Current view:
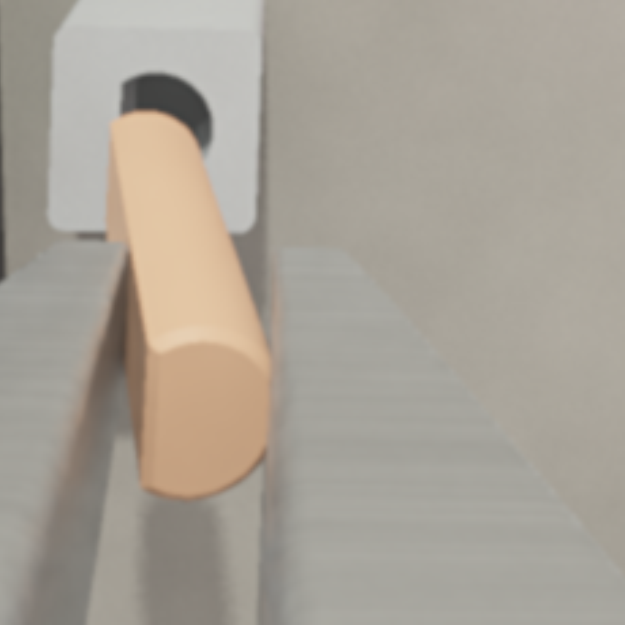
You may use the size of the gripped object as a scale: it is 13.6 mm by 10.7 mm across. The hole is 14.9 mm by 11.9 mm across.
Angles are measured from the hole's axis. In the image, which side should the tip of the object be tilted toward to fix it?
Right
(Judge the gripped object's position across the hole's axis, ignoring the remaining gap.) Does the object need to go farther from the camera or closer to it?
Farther from the camera, by 0.7 mm.
